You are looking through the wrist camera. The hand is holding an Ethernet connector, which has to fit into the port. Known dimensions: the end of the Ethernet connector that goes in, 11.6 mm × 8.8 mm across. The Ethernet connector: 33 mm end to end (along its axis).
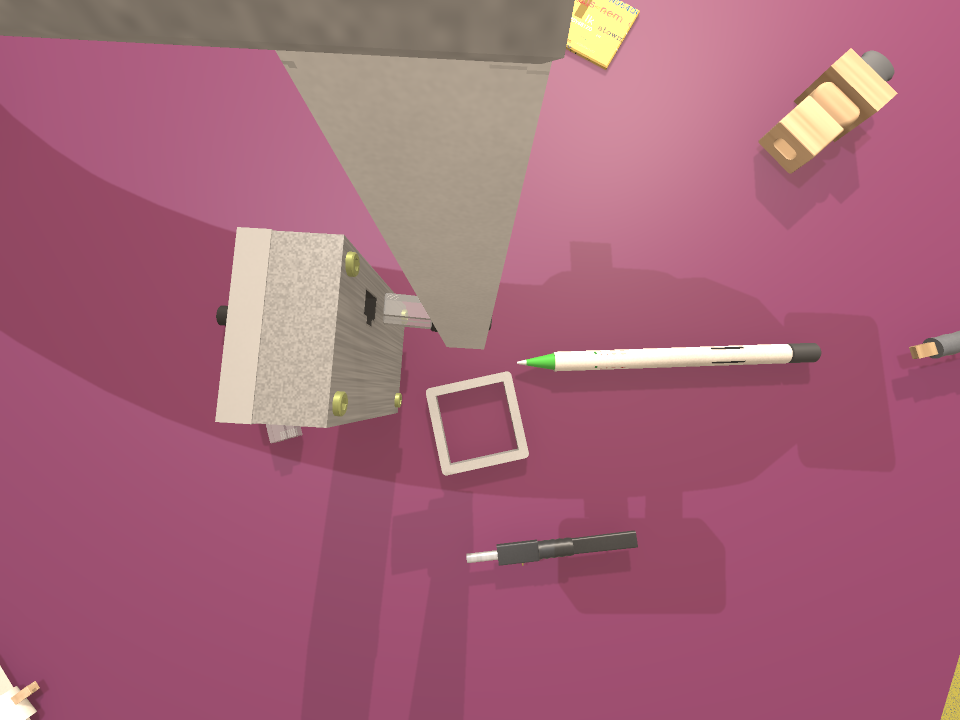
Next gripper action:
Swing the Ethernet connector's tail end 2° up in the image and 10° toward the camera, pivoting on its leading end. Shift the Ethernet connector 6.1 mm toward the camera. Then slide it straight in.
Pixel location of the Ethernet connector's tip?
[385, 306]
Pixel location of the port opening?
[370, 306]
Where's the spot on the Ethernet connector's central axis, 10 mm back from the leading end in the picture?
[416, 309]
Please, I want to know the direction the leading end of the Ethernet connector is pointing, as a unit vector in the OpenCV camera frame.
[-0.98, -0.08, -0.16]
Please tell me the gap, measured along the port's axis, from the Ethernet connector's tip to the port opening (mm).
3.0
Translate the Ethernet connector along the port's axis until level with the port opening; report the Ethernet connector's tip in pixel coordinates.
[375, 306]
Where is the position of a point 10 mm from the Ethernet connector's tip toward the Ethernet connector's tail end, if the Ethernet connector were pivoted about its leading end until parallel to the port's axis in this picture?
[416, 308]
